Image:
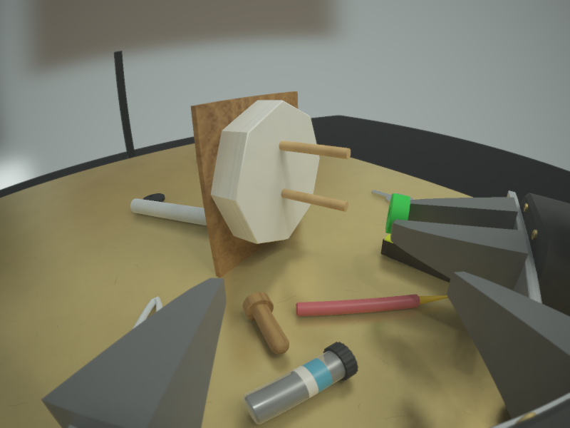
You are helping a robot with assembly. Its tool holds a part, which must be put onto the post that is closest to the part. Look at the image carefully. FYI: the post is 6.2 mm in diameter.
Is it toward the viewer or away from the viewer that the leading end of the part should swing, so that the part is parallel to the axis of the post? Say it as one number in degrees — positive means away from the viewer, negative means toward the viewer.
16
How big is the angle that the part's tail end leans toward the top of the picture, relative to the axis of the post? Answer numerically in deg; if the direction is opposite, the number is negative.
2
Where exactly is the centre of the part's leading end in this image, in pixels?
(389, 212)
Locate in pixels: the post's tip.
(346, 206)
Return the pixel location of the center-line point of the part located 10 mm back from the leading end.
(405, 216)
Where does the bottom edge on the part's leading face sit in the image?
(385, 232)
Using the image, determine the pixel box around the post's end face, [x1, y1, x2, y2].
[344, 201, 348, 211]
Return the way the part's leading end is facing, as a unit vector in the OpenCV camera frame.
[-0.95, -0.18, 0.26]
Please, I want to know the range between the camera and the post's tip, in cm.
18.3 cm
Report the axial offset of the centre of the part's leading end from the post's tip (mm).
25.7
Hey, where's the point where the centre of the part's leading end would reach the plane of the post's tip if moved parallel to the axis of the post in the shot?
(349, 204)
